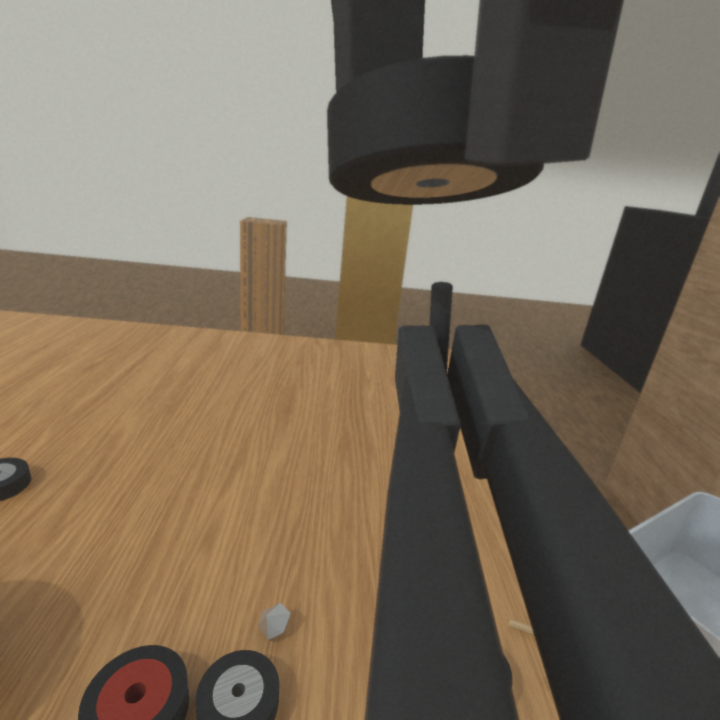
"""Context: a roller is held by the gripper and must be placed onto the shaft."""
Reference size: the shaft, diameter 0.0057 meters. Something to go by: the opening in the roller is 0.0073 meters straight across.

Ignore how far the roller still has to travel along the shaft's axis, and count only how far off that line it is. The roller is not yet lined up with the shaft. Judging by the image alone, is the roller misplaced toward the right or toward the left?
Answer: Toward the left
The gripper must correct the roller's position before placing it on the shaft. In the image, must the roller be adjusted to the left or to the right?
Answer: To the right
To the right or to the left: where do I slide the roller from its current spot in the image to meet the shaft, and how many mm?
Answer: To the right, 3.5 mm
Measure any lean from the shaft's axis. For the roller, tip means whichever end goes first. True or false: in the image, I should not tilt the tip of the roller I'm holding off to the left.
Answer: False
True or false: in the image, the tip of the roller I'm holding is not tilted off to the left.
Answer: True
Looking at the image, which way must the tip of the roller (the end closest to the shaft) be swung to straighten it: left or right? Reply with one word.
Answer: left
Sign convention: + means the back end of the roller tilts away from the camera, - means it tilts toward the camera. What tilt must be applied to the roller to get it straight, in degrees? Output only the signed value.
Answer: -16
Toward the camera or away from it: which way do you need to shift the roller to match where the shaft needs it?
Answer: Away
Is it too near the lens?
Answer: Yes
